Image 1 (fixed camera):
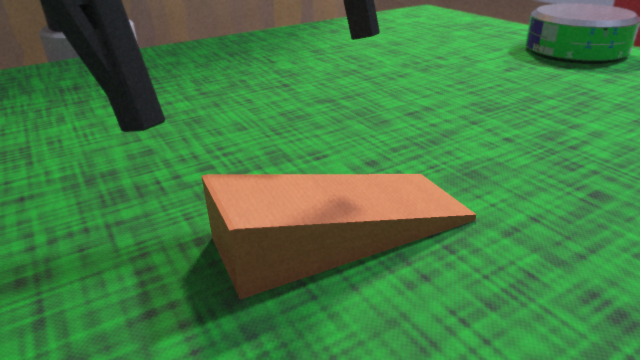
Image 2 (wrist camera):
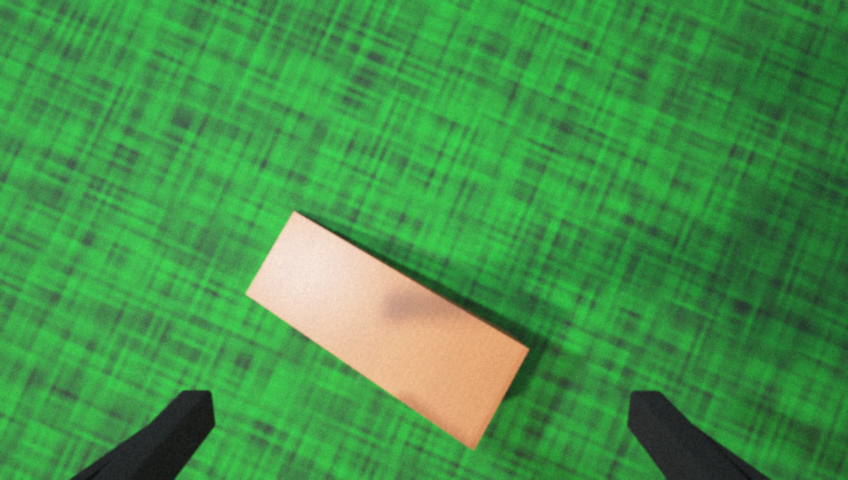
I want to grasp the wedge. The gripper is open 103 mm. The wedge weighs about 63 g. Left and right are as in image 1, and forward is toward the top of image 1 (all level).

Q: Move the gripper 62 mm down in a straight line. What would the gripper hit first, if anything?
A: Nothing
